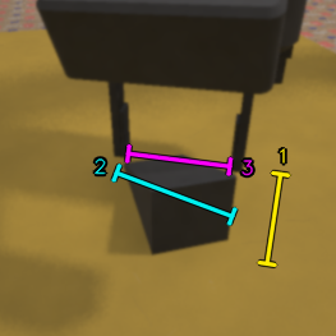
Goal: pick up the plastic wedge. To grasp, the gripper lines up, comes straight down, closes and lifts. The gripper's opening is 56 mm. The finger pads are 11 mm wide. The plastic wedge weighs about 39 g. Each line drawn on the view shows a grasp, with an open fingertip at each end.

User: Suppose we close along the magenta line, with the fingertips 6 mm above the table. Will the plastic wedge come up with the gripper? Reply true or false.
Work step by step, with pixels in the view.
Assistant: Open fingertips: [128, 153] and [229, 166]
Way in: clear.
The fingers overlap it by 6 mm from their tips.
They meet a corner or a slope.
That's too steep for friction to hold.
Answer: false
